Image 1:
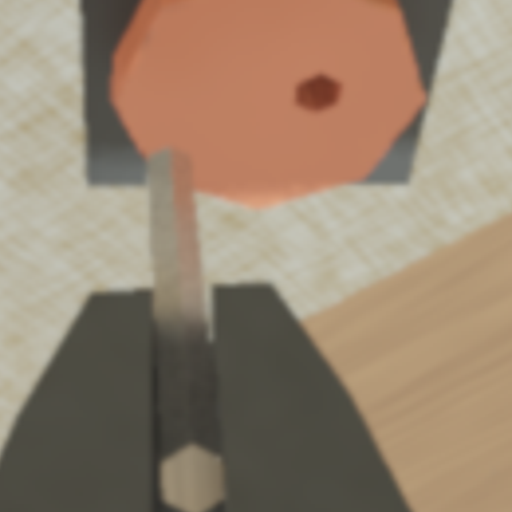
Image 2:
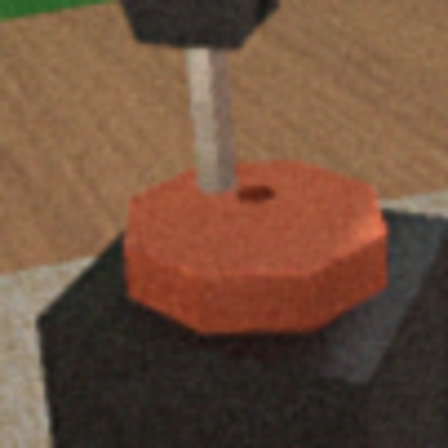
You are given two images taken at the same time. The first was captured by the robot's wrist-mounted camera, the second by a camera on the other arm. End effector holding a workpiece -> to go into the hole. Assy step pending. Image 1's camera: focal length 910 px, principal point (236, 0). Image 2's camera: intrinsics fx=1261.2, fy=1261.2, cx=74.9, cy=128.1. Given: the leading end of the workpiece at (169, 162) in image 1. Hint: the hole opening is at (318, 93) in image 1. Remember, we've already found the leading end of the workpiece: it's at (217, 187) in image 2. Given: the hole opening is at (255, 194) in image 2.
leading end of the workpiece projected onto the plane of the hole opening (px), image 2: (221, 252)

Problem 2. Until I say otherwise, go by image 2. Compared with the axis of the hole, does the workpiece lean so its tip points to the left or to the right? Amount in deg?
1° right
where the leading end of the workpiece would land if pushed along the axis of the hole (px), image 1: (167, 105)

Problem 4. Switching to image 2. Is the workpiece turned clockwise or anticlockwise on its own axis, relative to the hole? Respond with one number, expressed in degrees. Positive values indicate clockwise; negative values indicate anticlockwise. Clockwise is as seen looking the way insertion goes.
0
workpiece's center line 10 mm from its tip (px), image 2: (211, 110)

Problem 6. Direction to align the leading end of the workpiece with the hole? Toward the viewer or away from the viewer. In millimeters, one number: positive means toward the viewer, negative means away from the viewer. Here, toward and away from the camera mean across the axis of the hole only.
-16.2

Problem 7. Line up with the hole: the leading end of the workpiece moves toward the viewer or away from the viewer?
away
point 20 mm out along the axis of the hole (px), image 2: (248, 54)
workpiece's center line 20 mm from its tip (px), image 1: (180, 324)
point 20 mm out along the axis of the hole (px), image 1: (350, 232)

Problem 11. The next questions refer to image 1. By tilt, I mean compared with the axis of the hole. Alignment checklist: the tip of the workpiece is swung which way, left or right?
left

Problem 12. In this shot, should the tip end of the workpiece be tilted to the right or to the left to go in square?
It should be tilted to the right.
